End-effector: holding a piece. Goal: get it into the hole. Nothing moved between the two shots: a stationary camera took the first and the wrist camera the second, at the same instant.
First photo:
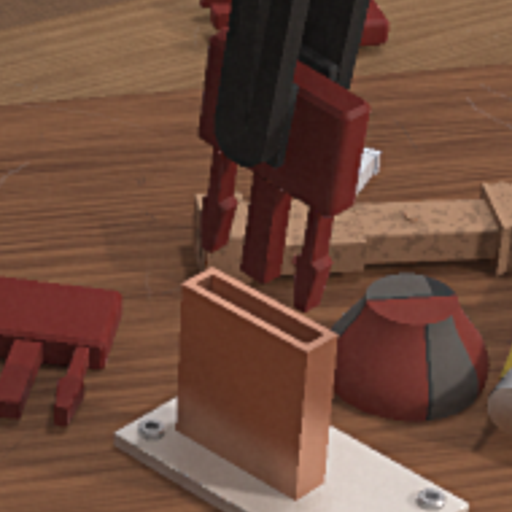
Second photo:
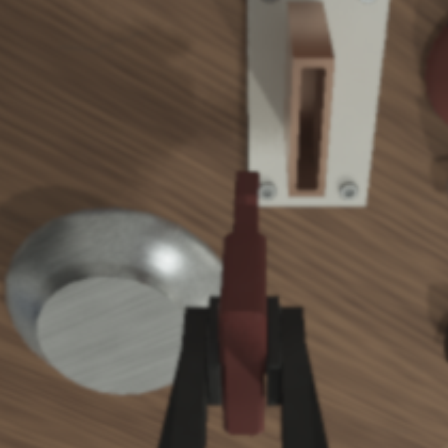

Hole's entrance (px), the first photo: (259, 308)
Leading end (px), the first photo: (259, 274)
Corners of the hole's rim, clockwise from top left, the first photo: (194, 283), (212, 273), (325, 334), (306, 344)
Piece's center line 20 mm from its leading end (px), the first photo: (272, 186)
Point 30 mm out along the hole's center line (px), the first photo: (267, 176)
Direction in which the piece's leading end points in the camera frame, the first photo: [-0.12, 0.76, 0.64]
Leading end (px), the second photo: (248, 222)
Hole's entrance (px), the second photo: (310, 132)
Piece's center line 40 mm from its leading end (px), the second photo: (243, 360)
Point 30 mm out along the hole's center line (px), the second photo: (318, 202)
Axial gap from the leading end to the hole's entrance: 19.3 mm
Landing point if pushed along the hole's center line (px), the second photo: (248, 177)
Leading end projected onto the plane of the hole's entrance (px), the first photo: (254, 359)

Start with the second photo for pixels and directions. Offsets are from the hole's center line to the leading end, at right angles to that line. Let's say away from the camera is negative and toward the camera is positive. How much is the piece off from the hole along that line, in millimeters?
-10.4 mm

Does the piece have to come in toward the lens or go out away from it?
in

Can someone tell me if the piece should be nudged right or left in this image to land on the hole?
It should be nudged right.

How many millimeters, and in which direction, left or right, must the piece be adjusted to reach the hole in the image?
14.8 mm, right

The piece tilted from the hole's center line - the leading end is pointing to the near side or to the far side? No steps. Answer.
Near side

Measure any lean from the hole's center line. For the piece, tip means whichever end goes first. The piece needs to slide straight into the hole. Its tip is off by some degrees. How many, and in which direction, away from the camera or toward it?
5.4 degrees, toward the camera.

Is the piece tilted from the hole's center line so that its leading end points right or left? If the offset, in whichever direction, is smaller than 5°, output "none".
none

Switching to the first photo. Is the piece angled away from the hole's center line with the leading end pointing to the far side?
Yes
